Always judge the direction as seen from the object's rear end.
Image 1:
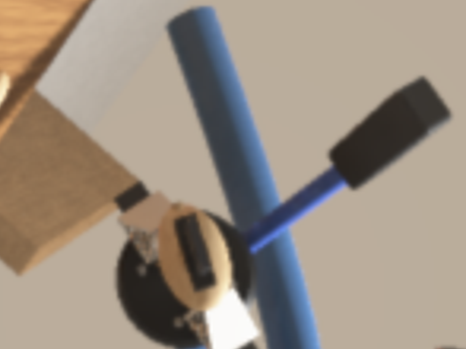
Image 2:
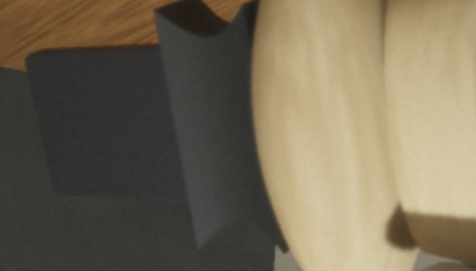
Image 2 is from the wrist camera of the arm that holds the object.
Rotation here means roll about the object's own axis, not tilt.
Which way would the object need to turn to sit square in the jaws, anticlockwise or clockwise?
Clockwise

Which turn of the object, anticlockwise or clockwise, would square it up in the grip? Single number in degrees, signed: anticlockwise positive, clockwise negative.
-17
